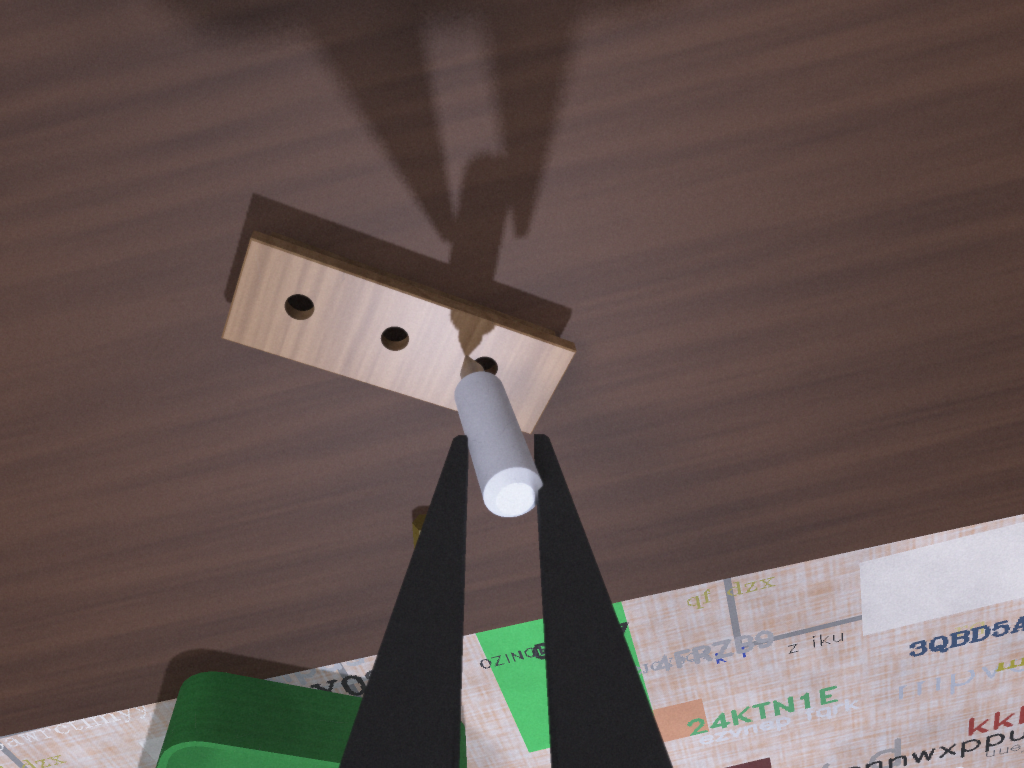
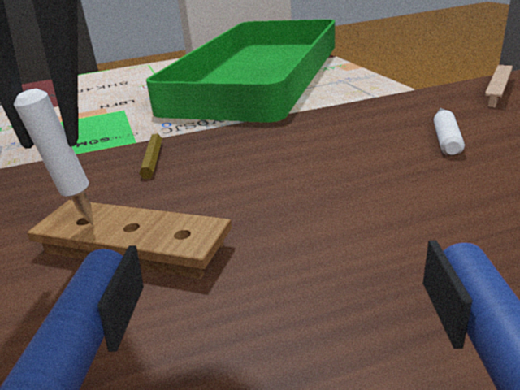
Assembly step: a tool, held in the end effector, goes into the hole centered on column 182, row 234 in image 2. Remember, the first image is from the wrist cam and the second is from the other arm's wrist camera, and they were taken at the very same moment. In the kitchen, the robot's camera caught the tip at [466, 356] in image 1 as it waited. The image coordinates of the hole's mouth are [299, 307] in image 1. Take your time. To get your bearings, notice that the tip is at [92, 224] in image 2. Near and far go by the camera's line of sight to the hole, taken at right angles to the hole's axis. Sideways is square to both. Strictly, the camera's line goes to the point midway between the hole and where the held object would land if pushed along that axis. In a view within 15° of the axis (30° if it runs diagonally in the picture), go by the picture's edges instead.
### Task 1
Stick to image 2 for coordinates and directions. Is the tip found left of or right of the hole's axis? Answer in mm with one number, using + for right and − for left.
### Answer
-32
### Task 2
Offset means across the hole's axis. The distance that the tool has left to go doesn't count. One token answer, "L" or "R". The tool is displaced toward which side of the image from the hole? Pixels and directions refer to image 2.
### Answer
L
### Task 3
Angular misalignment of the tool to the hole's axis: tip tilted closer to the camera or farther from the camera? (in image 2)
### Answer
Farther
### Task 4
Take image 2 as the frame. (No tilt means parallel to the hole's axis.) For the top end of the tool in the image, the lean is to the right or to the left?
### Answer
left
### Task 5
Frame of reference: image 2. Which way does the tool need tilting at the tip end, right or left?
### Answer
Left
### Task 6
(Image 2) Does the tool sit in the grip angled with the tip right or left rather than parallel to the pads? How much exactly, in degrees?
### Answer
11° right
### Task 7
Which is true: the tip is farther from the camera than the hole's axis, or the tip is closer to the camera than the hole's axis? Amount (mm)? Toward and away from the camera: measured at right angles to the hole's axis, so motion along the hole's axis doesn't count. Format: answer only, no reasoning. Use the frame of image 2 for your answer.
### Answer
24 mm farther
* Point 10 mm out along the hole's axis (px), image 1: [293, 328]
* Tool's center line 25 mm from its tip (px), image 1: [484, 409]
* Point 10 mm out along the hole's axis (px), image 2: [178, 212]
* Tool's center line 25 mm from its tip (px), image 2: [67, 173]
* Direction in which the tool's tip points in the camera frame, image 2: [0.19, 0.81, 0.55]
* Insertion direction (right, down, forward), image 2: [0.08, 0.86, 0.50]
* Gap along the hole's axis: 0 mm
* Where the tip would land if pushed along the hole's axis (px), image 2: [92, 224]
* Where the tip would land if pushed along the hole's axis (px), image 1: [466, 356]
